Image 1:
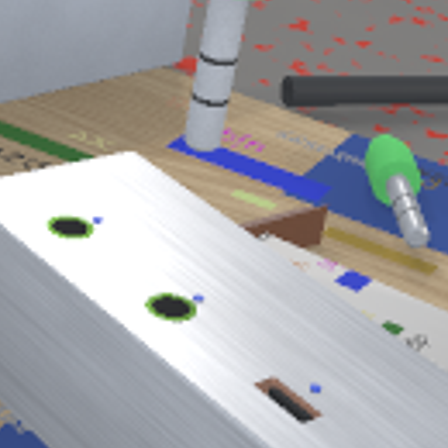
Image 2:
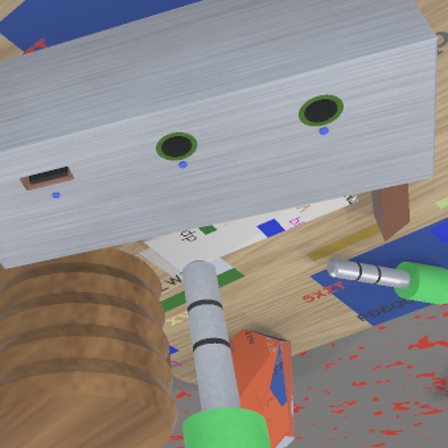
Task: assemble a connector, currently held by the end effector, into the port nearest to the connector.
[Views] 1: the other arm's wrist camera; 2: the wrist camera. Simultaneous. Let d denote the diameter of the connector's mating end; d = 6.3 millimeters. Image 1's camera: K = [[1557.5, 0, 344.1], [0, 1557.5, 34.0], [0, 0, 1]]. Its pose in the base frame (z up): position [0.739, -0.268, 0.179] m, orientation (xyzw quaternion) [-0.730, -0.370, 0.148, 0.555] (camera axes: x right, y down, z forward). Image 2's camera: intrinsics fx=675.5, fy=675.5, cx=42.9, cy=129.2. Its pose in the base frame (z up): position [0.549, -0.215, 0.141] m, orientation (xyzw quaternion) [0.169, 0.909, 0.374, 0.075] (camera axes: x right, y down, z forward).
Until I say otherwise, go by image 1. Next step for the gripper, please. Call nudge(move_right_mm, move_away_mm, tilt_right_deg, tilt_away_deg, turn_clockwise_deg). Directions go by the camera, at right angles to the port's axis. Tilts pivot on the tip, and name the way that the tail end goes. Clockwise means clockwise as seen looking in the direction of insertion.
nudge(-0.1, 0.0, 0, 1, 0)
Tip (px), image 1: x=201, y=146
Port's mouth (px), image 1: x=171, y=307
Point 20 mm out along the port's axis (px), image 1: x=189, y=208
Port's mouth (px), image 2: x=176, y=146
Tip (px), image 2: x=198, y=266
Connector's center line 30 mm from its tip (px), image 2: x=223, y=424
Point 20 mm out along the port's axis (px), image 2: x=189, y=216
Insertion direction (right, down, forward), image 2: [0.01, -0.70, 0.71]
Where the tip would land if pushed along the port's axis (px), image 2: x=176, y=146
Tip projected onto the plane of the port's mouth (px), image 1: x=171, y=307
